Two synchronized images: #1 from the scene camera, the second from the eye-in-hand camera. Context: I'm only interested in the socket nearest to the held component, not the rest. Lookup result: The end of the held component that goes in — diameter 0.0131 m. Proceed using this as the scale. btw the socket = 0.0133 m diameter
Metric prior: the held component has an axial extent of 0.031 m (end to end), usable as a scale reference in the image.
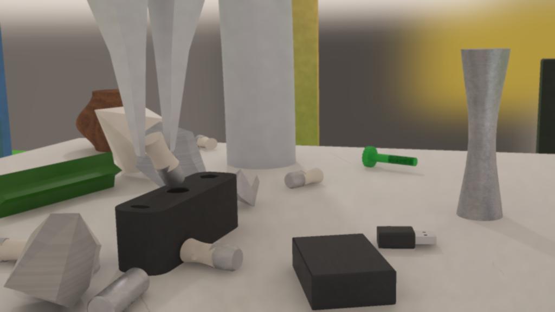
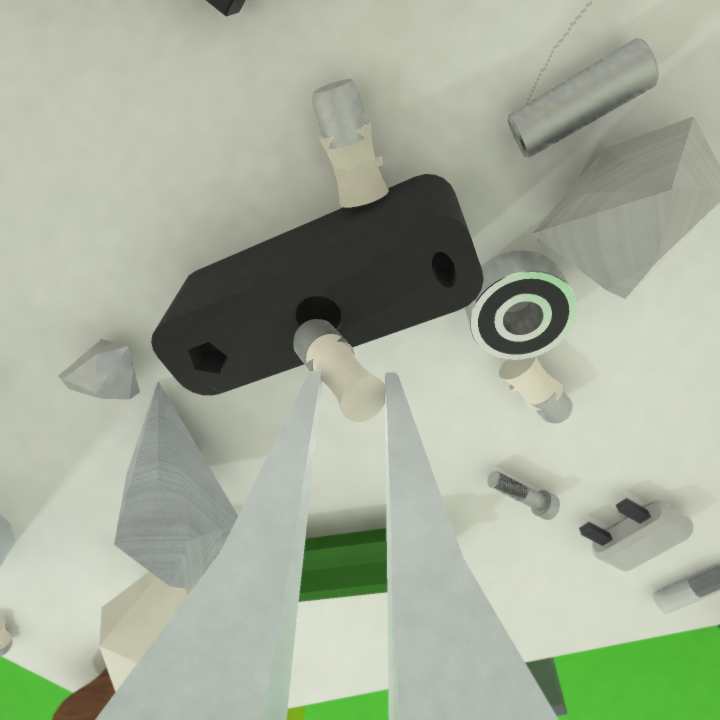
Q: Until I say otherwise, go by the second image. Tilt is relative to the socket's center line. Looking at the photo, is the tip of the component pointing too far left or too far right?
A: It's pointing too far left.
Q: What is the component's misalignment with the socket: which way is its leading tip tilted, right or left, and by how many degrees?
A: Left, 30 degrees
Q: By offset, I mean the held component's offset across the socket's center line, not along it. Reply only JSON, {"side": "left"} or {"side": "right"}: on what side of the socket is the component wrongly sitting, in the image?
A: {"side": "left"}
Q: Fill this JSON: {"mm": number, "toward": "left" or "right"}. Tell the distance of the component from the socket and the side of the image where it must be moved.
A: {"mm": 1.1, "toward": "right"}
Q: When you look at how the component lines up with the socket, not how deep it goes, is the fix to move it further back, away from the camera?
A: No
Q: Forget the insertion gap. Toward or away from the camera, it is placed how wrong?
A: Too far away from the camera
